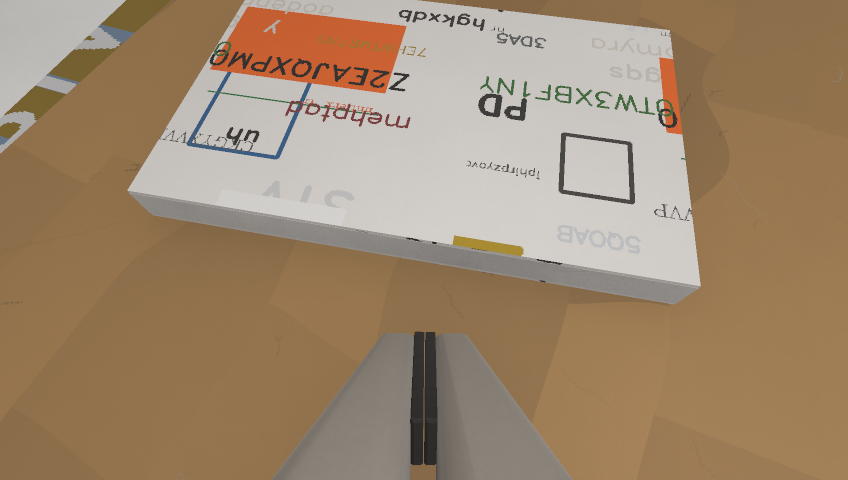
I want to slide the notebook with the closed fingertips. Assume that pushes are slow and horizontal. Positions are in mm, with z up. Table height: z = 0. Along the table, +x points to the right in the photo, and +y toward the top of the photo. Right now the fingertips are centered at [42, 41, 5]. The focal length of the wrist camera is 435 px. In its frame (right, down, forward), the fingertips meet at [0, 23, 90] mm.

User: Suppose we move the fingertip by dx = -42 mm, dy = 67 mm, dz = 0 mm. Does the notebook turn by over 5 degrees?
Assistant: Yes

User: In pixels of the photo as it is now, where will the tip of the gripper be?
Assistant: [273, 112]

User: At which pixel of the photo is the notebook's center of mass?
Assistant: [430, 115]

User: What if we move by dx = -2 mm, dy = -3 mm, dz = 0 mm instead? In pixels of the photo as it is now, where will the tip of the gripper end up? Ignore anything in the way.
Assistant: [414, 363]

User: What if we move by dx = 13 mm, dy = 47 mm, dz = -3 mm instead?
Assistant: [473, 175]

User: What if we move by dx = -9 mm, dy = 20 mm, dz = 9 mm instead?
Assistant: [382, 248]

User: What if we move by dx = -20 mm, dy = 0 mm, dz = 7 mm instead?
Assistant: [318, 341]

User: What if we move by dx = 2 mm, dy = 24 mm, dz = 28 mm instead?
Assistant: [435, 174]
